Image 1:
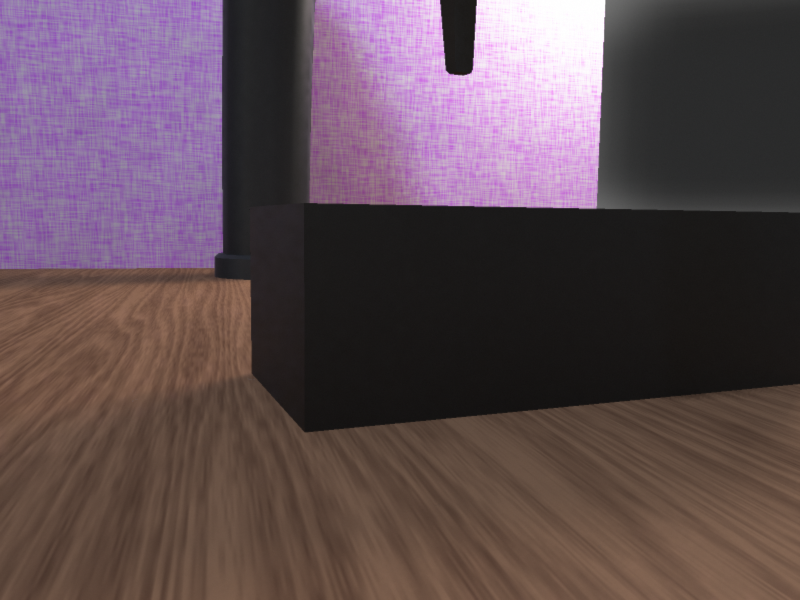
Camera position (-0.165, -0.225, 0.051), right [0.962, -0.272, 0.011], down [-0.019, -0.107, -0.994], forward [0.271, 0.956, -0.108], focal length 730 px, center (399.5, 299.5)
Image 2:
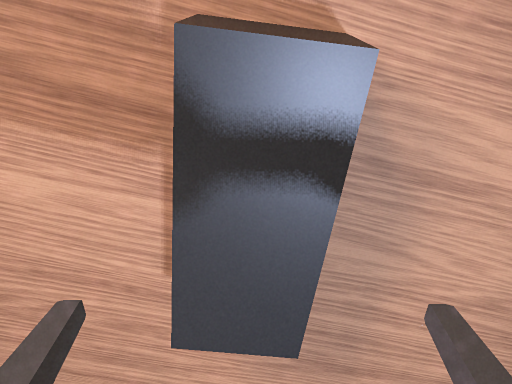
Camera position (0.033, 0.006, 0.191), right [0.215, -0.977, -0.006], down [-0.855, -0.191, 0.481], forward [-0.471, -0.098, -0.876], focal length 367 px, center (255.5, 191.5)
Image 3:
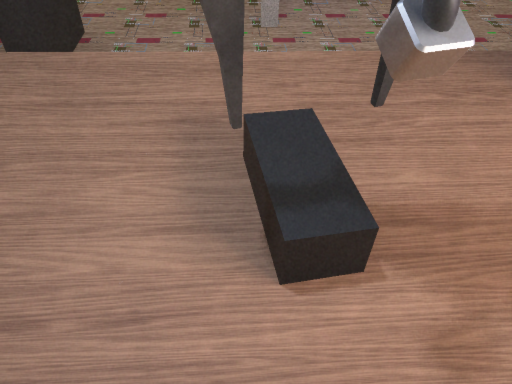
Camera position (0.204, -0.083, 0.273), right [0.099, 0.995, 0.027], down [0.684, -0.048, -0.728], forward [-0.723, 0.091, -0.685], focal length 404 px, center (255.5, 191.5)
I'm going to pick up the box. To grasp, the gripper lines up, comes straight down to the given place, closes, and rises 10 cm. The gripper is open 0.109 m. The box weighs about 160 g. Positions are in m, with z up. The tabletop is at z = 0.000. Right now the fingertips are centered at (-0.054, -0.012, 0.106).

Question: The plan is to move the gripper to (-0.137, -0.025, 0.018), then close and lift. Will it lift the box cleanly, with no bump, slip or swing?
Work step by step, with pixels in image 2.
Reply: Open fingertips: (163, 297) and (333, 298)
Their height above the table: 0.018 m
Way in: clear.
The fingers overlap it by 0.037 m from their tips.
Width at the pads: 0.071 m
Once gripped, the pads press on it head-on.
Weight: about 160 g
Center of mass: (252, 202), 0.079 m horizontally from the middle of where it's gripped
The pads can hold that.
Answer: Yes
